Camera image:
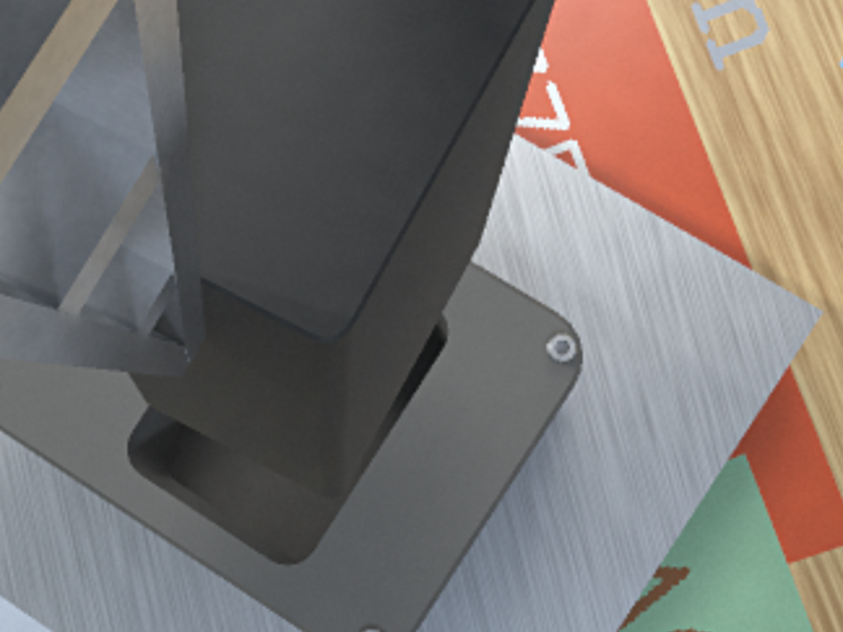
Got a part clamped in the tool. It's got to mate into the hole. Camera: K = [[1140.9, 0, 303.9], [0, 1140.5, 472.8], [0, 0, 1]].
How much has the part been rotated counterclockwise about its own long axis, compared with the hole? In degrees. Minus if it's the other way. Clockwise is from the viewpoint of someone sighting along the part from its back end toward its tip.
+5

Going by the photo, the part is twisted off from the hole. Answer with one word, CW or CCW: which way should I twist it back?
CW

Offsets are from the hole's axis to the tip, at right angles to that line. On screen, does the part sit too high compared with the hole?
Yes

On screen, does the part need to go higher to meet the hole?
No

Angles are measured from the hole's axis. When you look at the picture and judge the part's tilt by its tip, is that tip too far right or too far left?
The tip is too far left.

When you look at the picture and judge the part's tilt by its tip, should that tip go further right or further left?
The tip should go further right.

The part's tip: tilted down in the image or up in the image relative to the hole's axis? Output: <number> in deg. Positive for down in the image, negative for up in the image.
+8

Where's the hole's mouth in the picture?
[285, 390]

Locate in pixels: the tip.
[313, 313]

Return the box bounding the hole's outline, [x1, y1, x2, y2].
[115, 207, 461, 577]

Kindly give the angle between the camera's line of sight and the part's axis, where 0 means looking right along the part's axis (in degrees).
20

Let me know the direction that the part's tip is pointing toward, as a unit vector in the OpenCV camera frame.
[0.03, 0.20, 0.98]

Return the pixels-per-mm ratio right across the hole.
5.4

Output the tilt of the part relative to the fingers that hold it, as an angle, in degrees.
2

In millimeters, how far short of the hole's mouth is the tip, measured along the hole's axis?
Can't tell exactly when looking along the axis: about 31 to 53 mm. A side view would settle it.

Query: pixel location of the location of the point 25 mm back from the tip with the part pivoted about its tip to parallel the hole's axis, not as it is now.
[291, 276]

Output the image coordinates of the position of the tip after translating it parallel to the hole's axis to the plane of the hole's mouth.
[337, 353]
